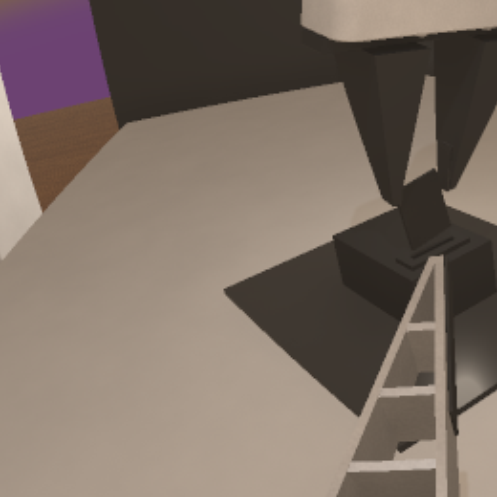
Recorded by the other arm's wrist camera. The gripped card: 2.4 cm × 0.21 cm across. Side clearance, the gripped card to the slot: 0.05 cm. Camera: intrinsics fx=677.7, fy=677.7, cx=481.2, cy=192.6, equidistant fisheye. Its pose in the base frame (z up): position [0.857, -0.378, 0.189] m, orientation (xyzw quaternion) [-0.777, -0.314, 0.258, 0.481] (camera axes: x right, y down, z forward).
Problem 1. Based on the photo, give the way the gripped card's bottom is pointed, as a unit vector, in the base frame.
[-0.01, 0.14, -0.99]

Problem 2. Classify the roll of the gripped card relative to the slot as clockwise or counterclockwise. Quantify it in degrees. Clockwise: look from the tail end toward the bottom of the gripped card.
0°

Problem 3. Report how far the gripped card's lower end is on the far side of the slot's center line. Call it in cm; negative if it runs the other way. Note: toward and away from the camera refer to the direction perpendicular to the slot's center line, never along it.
0.01

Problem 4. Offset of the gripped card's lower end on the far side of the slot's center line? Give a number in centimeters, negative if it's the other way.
0.01

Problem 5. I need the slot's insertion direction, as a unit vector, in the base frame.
[0.00, 0.00, -1.00]

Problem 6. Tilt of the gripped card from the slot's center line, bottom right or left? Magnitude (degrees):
Right, 7°

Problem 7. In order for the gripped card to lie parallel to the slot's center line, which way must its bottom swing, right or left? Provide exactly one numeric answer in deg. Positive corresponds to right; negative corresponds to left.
-7

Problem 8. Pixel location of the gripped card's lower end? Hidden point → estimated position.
(431, 237)

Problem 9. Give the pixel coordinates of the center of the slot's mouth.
(433, 247)

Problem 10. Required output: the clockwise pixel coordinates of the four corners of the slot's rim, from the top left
(410, 256), (450, 236), (454, 238), (414, 258)

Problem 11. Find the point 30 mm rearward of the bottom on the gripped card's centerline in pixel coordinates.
(416, 183)

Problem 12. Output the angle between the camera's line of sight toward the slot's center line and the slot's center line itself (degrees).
62°

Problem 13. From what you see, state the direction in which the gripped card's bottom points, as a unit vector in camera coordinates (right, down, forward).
[0.20, 0.85, 0.49]

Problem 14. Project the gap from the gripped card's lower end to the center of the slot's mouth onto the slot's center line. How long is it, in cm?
0.51 cm

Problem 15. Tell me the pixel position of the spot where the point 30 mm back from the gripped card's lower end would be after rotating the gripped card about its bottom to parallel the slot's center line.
(423, 180)

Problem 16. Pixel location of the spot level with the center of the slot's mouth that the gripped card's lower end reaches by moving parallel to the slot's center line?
(432, 247)

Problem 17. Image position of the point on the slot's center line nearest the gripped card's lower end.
(431, 237)

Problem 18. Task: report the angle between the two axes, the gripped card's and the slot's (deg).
8°
